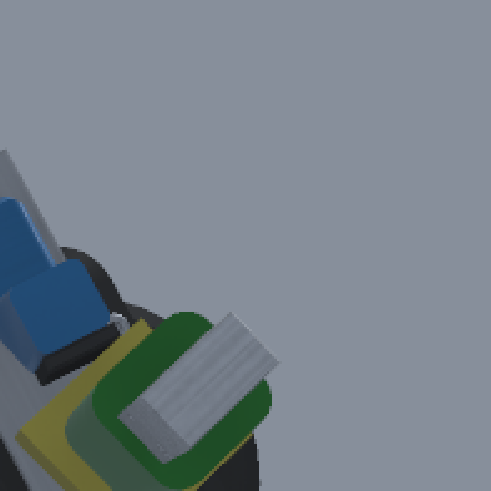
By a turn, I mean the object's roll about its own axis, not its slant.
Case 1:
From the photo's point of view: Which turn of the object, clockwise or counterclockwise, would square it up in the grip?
clockwise
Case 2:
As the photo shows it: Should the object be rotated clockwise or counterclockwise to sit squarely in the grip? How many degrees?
15 deg clockwise
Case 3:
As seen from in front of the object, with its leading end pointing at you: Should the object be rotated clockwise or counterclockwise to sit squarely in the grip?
clockwise
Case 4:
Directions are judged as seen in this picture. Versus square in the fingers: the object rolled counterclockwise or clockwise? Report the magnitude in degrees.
15 deg counterclockwise
